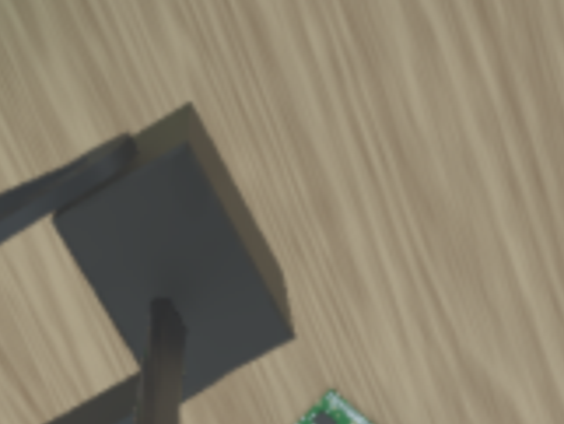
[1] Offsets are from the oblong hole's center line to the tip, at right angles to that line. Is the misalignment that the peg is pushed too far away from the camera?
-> No

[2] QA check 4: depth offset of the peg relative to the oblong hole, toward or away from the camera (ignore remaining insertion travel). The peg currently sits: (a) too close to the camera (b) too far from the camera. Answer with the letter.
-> a
